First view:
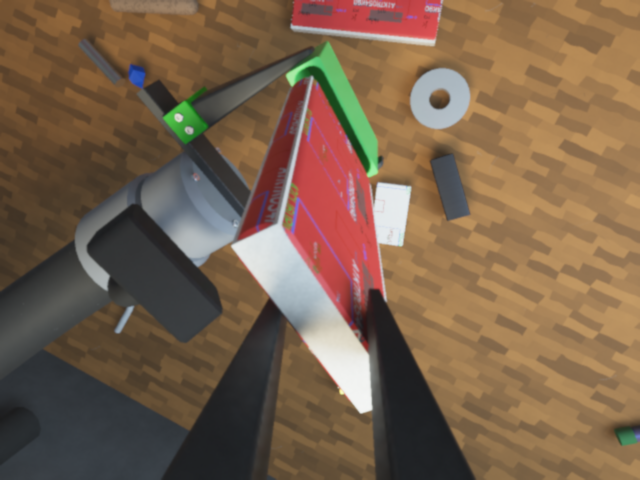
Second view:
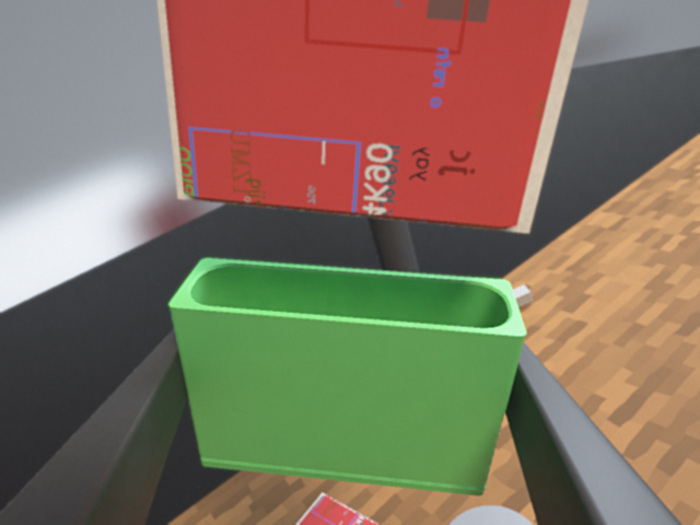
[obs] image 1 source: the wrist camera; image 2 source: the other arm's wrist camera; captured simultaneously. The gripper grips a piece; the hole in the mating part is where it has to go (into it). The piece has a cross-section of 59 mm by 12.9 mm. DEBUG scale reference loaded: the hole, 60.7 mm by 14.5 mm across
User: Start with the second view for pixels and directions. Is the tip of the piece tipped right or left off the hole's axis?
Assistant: Left

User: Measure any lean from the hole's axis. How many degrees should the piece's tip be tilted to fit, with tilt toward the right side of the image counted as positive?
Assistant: 2°

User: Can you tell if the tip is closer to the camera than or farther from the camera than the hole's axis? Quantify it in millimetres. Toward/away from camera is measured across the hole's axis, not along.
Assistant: Farther, 0.6 mm

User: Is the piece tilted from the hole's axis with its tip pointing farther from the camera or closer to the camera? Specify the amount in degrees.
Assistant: Closer, 3°

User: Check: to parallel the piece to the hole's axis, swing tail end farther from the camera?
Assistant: No

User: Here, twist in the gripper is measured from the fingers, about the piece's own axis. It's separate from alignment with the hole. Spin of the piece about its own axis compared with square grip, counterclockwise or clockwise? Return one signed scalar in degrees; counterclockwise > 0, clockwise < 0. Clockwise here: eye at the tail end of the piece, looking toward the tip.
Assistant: 30
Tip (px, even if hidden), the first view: (332, 138)
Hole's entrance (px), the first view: (334, 126)
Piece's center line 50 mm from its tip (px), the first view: (330, 186)
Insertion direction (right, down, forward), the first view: [0.11, -0.54, 0.84]
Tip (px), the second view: (349, 203)
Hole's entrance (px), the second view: (347, 292)
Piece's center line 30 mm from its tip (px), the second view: (362, 10)
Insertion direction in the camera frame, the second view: [-0.02, 0.86, 0.51]
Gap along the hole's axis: 18.3 mm
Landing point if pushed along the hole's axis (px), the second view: (347, 291)
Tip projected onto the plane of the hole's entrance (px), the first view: (335, 125)

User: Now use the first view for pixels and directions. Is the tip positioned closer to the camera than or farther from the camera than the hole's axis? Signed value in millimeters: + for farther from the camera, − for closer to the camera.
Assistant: -0.4
